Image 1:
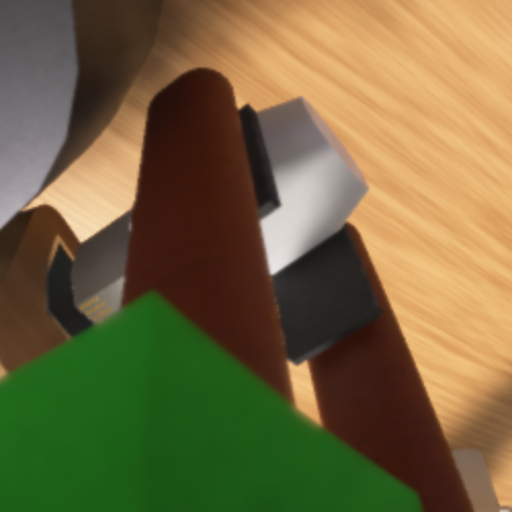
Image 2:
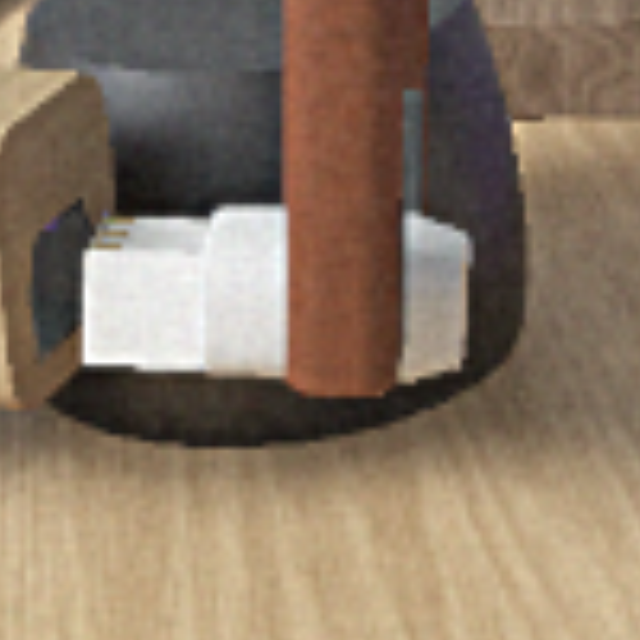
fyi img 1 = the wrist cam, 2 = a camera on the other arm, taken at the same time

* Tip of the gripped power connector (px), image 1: (103, 299)
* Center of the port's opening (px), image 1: (74, 301)
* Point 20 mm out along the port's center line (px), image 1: (196, 265)
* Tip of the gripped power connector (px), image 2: (95, 285)
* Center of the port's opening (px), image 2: (64, 277)
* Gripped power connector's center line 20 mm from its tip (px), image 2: (275, 292)
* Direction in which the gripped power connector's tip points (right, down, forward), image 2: [-1.00, -0.04, 0.01]
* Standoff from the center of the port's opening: 4.4 mm
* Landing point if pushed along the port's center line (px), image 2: (59, 282)
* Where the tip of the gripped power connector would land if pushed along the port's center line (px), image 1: (78, 306)
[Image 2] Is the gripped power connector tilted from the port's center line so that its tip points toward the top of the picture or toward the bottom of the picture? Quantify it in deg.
2.7° down
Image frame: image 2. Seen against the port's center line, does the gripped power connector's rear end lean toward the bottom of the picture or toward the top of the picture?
Up
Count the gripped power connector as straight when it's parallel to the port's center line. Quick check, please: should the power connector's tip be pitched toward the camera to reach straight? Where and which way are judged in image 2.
No
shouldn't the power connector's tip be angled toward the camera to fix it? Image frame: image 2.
no
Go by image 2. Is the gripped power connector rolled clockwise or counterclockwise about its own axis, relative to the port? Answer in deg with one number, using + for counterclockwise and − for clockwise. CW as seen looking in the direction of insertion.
-1.4
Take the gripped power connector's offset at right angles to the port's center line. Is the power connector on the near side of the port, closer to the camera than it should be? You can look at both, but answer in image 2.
Yes
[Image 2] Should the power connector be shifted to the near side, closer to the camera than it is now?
No
